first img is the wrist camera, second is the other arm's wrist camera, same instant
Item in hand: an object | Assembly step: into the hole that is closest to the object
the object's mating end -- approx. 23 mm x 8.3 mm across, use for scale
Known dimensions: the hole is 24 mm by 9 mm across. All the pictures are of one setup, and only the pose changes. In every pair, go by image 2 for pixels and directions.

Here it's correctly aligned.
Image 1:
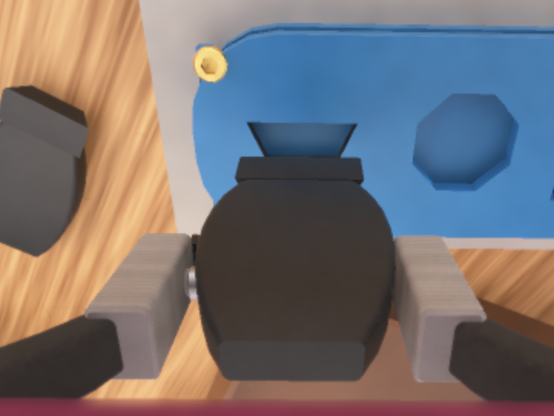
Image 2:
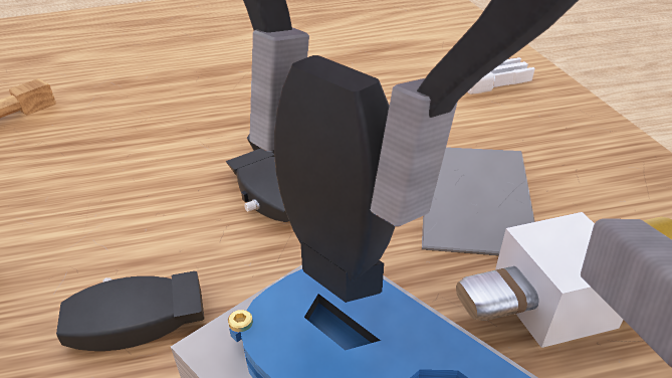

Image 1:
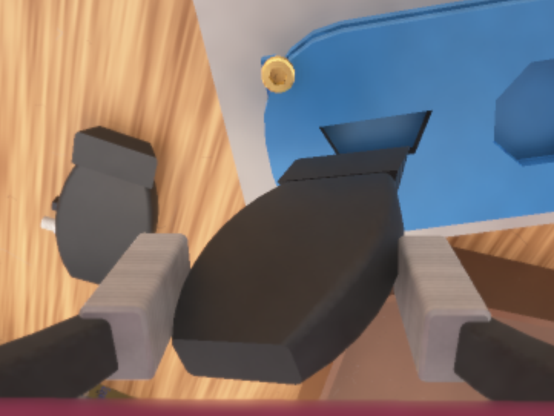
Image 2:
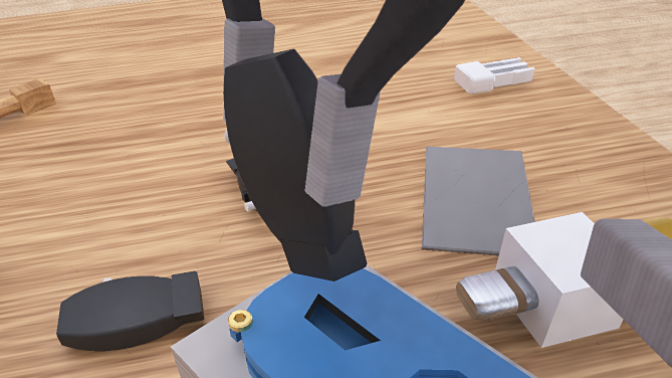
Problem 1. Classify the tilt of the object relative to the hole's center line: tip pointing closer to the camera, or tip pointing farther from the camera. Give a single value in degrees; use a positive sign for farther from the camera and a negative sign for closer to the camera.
-15.2
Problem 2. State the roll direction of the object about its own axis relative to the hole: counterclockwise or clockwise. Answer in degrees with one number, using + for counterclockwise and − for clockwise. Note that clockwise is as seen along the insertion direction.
6.9
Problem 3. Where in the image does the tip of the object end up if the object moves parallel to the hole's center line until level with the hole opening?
(324, 312)
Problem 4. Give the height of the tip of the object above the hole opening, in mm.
16.1 mm

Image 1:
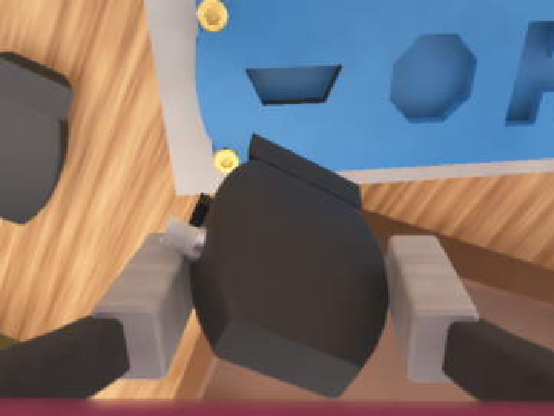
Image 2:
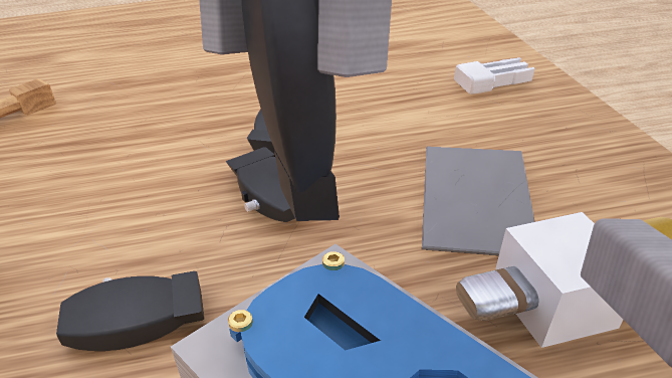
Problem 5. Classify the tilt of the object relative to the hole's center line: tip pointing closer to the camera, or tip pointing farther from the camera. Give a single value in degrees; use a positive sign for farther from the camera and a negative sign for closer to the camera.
-8.0
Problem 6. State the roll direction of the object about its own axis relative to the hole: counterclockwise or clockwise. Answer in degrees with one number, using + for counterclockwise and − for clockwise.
-27.1
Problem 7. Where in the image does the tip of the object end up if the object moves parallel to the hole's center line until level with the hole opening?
(313, 323)
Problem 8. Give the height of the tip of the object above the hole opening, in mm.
39.6 mm

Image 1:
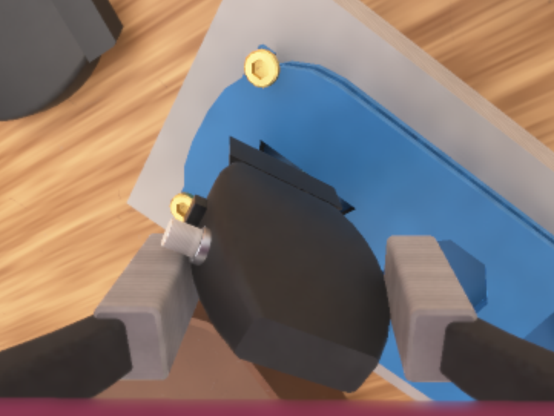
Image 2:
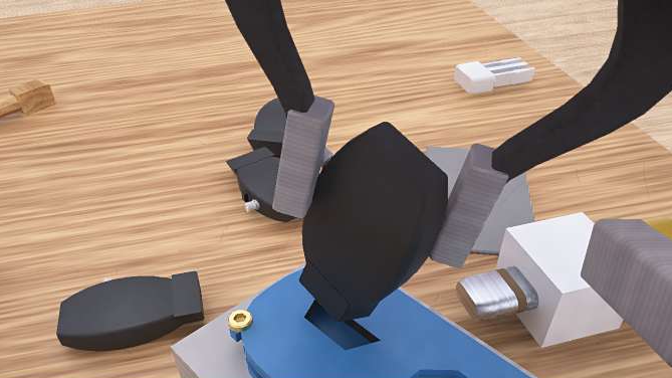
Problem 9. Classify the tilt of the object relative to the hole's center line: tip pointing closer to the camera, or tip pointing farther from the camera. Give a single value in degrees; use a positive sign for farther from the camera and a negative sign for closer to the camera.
12.4
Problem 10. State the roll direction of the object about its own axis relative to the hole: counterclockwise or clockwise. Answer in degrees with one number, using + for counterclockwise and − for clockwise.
2.6
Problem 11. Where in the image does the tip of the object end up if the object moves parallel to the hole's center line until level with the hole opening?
(328, 311)
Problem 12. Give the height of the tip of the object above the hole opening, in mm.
6.3 mm
